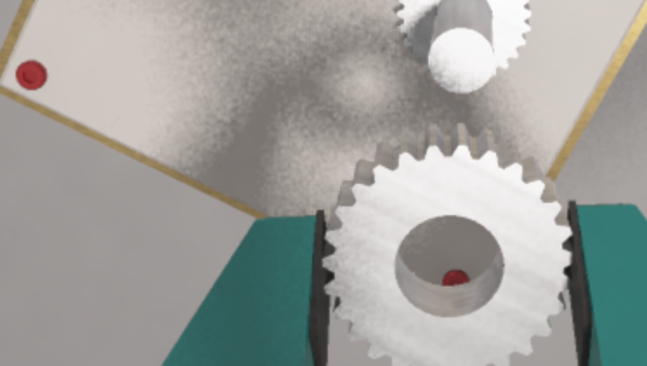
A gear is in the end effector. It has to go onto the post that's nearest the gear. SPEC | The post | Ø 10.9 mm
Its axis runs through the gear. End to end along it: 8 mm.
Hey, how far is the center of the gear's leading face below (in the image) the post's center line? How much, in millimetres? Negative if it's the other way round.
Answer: 1.8
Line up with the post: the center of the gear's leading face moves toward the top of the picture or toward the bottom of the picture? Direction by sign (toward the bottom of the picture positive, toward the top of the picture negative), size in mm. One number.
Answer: -1.8
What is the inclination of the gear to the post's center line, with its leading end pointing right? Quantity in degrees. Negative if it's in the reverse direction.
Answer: -2
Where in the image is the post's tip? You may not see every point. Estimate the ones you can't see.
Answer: (461, 61)
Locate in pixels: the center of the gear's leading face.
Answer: (448, 238)
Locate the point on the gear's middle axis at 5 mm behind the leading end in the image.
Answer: (449, 254)
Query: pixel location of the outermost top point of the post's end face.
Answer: (461, 28)
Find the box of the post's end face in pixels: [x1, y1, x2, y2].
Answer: [428, 28, 494, 93]
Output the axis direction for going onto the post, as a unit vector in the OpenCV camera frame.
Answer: [-0.02, -0.31, 0.95]
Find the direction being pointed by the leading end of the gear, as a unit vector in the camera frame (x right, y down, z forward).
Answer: [-0.06, -0.31, 0.95]
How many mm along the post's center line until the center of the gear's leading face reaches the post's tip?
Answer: Unclear when looking along the axis: about 66 to 88 mm. A side view would settle it.
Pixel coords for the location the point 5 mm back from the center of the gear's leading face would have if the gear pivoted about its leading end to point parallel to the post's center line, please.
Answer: (447, 254)
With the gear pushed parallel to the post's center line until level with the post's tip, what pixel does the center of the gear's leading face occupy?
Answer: (459, 71)
